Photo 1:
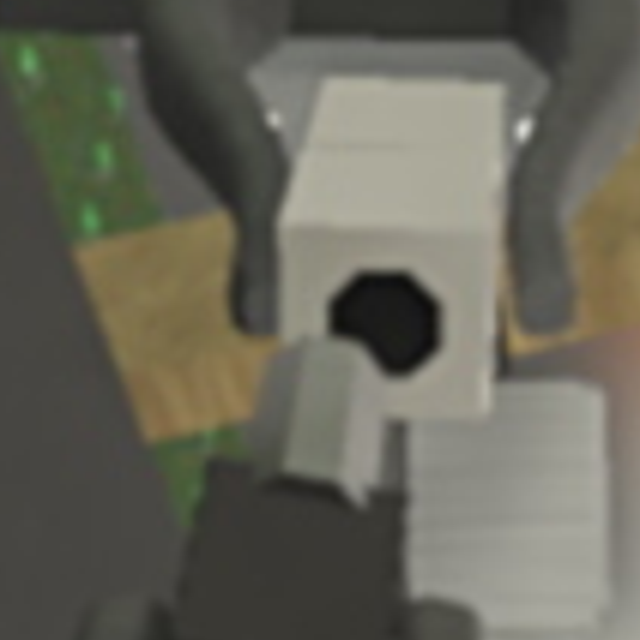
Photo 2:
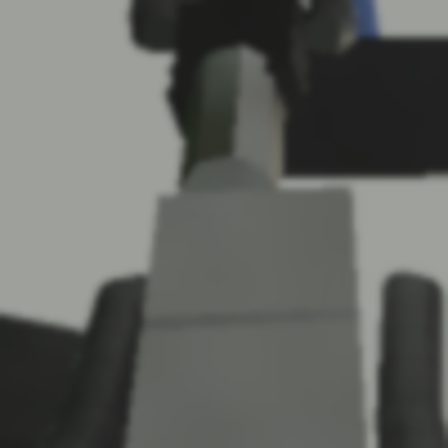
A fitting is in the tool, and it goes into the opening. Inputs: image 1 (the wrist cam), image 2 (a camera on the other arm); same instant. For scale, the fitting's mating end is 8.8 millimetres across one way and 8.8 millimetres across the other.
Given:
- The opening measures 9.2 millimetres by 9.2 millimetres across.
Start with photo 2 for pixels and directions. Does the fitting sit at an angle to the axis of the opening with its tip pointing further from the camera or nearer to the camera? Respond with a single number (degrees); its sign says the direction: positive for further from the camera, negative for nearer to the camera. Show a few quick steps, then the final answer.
Tip at (228, 196)
30 mm back along its center line: (241, 39)
If it were straight, that would be at (237, 53)
The difference has a component of 15.2 px nearer to the camera
At about 8.49 px/mm, that's 15.2 / 8.49 = 1.8 mm
Its tail end leans asin(1.8 / 30) = 3° that way, so its tip points further from the camera
So: 3
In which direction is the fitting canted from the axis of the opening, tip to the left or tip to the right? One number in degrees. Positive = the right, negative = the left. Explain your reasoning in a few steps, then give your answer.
Tip at (228, 196)
30 mm back along its center line: (241, 39)
If it were straight, that would be at (237, 53)
The difference has a component of 4.2 px to the right
At about 9.41 px/mm, that's 4.2 / 9.41 = 0.4 mm
Its tail end leans asin(0.4 / 30) = 1° that way, so its tip points to the left
So: -1
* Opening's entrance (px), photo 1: (385, 324)
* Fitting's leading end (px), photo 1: (322, 389)
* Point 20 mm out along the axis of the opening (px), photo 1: (364, 436)
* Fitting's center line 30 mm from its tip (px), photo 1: (286, 619)
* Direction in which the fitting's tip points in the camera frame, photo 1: [-0.04, -0.56, 0.83]
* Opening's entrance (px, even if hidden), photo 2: (262, 270)
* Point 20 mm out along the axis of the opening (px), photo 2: (265, 156)
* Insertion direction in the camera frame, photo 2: [0.09, 0.57, -0.82]
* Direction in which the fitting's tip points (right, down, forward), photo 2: [0.07, 0.62, -0.78]
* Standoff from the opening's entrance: 14.5 mm
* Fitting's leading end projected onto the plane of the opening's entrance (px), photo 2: (223, 282)
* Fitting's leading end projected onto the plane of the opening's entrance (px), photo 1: (340, 311)
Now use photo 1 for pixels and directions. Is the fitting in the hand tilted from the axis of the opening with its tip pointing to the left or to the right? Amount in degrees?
Left, 2°
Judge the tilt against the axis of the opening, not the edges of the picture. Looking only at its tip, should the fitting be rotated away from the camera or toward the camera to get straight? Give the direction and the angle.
Away from the camera, 3°
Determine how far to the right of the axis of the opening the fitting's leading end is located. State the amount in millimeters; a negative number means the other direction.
-3.5
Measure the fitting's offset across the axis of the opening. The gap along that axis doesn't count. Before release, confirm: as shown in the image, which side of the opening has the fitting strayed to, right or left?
Left
